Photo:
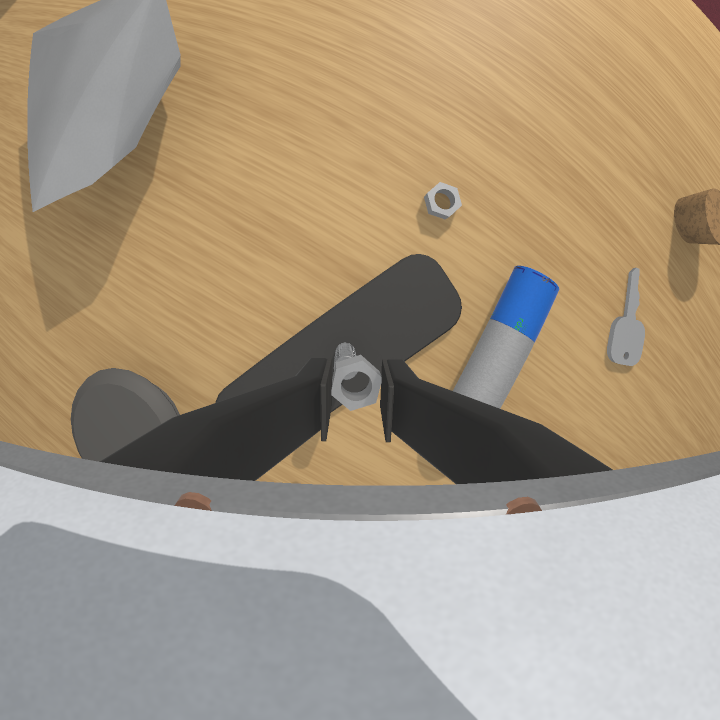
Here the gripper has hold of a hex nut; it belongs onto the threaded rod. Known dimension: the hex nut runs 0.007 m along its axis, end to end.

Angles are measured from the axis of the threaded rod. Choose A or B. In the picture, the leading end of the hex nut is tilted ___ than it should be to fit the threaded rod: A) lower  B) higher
B
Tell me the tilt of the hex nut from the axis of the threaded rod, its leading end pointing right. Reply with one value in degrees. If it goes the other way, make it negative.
-2
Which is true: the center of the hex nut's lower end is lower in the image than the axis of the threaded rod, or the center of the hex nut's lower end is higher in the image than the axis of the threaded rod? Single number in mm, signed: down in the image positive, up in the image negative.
+1.0
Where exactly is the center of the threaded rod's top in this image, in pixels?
(346, 368)
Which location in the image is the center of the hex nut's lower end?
(354, 378)
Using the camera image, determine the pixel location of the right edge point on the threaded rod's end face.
(358, 368)
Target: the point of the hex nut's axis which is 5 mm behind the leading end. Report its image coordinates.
(356, 384)
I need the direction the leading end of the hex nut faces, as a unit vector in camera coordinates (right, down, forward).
[-0.07, -0.27, 0.96]
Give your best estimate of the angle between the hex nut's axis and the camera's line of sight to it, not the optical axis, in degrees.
18°
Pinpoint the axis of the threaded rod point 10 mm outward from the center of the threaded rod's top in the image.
(346, 375)
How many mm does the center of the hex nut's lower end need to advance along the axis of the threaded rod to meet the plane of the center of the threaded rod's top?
Unclear when looking along the axis: roughly 6 to 18 mm. A look from the side would settle it.
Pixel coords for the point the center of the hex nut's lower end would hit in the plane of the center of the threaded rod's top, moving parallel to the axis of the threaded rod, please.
(353, 371)
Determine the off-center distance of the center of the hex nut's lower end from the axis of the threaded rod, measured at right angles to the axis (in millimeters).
2.6 mm
